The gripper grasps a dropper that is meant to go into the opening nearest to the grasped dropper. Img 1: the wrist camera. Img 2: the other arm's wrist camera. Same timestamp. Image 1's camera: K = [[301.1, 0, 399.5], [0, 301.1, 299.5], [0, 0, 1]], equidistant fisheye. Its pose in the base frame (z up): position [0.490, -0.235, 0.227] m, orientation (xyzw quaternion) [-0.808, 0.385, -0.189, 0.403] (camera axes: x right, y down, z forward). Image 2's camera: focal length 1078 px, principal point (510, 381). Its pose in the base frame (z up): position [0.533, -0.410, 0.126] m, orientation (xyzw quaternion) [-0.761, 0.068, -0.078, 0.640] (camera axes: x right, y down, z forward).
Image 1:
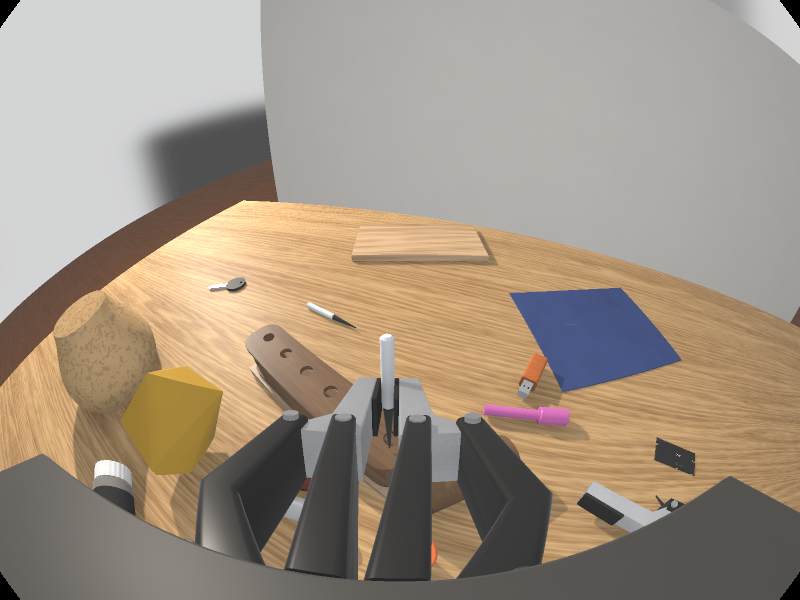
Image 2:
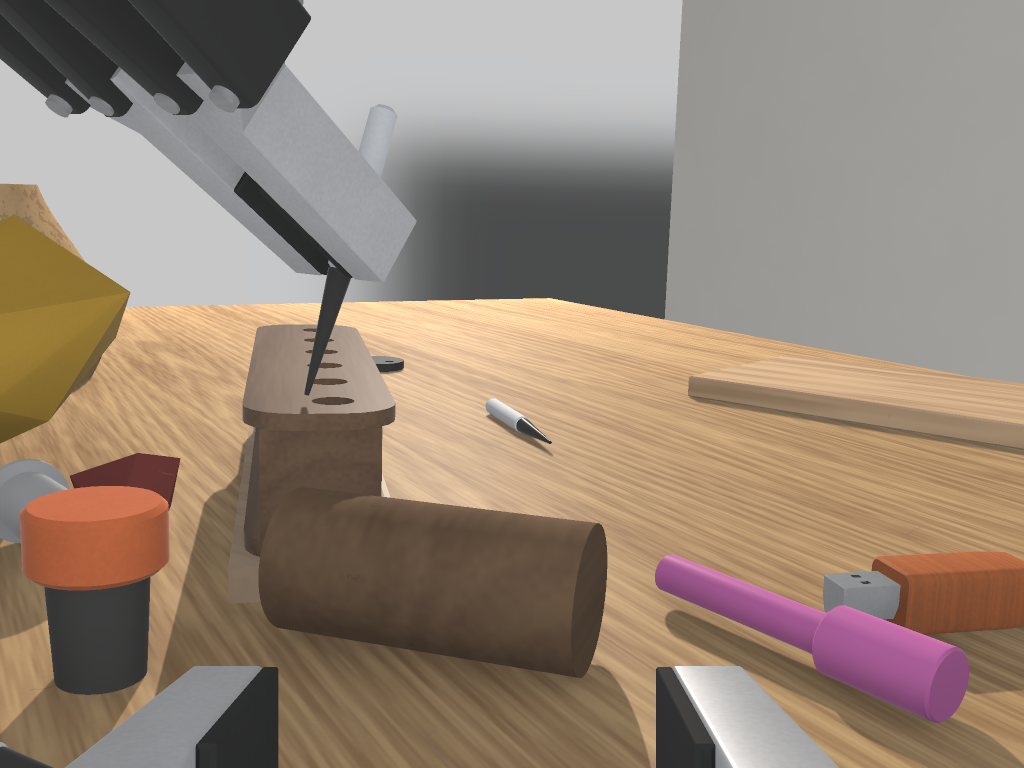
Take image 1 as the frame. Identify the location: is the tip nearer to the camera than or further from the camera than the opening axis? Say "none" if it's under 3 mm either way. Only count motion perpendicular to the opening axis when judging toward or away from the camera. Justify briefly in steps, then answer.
Image 1: tip at (389, 447), opening at (391, 438)
Image 2: tip at (306, 395), opening at (333, 400)
Let g be the gap along the axis, d the offset away from image 1's camera, and s the offset to the right in image 1
s ≈ -1.5 mm
In image 1 it looks -4.7 mm out along the axis: 0.45 g + 0.89 d + 0.01 s = -4.7
In image 2 it looks 1.2 mm out along the axis: 0.98 g + 0.14 d - 0.13 s = 1.2
Solving: g = 1.9 mm, d = -6.2 mm
Answer: nearer
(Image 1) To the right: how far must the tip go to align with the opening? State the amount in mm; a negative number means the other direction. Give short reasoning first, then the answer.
Tip at (389, 447), opening at (391, 438)
Gap along the axis ≈ 1.9 mm
Pushed straight in, it lands at (389, 449)
Its miss has a component of 2.9 px to the left
Scale that way ≈ 1.95 px/mm
Offset = 2.9 / 1.95 = 1.5 mm
Answer: 1.5
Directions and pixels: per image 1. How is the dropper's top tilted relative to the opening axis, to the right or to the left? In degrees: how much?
right, 2°
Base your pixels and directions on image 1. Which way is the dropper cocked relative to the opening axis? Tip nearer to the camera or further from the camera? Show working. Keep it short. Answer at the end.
If it were straight, the dropper would be seen about 25° from end-on
It's seen about 44° from end-on
Its top leans 44 - 25 = 19° further from the camera, so its tip points nearer to the camera
Answer: nearer
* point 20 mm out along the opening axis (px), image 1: (390, 419)
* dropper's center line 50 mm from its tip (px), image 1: (387, 363)
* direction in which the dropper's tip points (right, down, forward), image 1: [0.00, 0.95, 0.30]
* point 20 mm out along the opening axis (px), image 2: (333, 305)
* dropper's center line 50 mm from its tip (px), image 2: (369, 164)
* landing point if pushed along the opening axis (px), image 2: (306, 404)
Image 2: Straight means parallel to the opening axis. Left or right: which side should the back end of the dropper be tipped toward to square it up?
Left
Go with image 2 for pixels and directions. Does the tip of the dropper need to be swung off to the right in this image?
Yes.
